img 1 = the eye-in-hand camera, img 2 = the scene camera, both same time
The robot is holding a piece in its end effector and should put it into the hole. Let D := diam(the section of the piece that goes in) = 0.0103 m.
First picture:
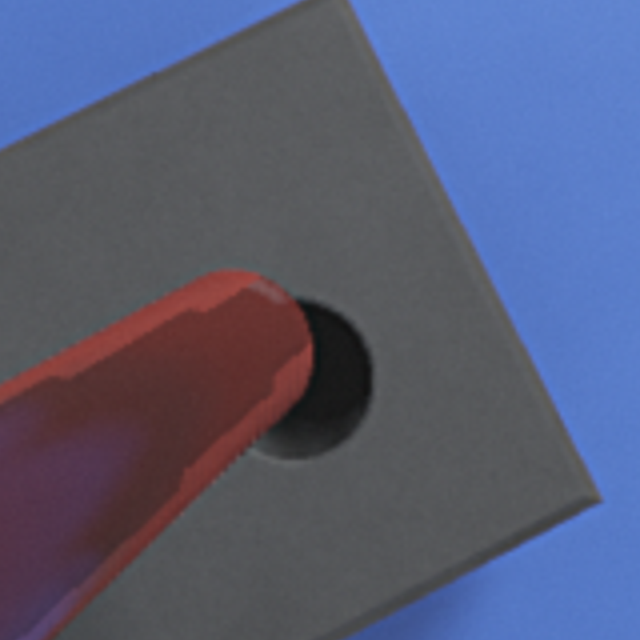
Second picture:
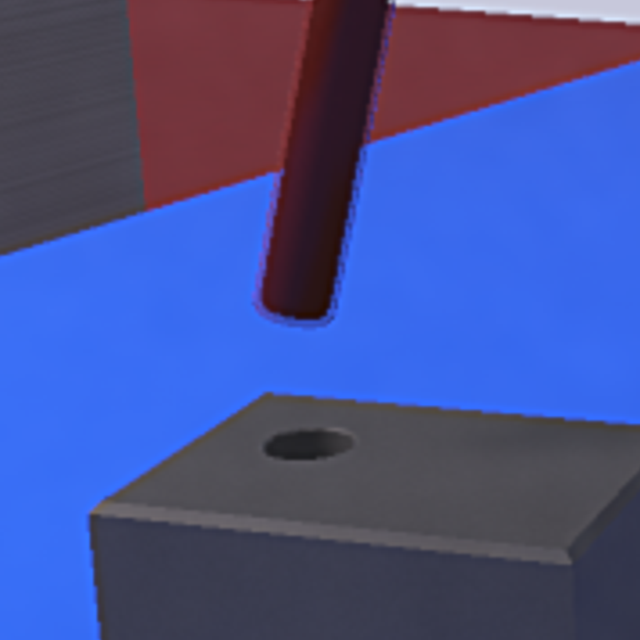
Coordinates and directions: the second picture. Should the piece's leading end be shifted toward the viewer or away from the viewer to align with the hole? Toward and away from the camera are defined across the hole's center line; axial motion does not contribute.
away
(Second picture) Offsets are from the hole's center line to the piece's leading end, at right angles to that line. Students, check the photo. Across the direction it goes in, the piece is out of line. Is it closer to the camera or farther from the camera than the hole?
Closer
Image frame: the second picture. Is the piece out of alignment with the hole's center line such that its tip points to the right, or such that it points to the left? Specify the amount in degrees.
14° left
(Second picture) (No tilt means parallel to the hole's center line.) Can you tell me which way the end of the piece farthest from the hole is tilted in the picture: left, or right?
Right
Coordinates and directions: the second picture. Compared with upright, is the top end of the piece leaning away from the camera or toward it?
toward
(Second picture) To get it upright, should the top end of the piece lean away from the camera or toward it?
away
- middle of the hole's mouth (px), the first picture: (294, 380)
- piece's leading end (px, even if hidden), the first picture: (237, 347)
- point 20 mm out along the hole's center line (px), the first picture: (276, 396)
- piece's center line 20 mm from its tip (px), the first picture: (135, 422)
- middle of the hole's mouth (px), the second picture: (309, 443)
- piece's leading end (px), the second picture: (293, 314)
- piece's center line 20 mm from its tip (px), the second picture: (321, 160)
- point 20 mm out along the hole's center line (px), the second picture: (299, 292)
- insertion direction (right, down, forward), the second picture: [0.02, 0.96, 0.27]
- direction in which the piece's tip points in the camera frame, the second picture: [-0.22, 0.94, 0.27]
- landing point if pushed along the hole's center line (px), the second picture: (303, 454)
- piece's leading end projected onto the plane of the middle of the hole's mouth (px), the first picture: (259, 339)
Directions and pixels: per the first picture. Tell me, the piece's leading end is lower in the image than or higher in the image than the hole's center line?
higher
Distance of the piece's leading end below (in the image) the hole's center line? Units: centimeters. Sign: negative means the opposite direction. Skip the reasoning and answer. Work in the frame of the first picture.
-0.29
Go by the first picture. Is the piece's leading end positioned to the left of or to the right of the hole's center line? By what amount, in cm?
0.26 cm left
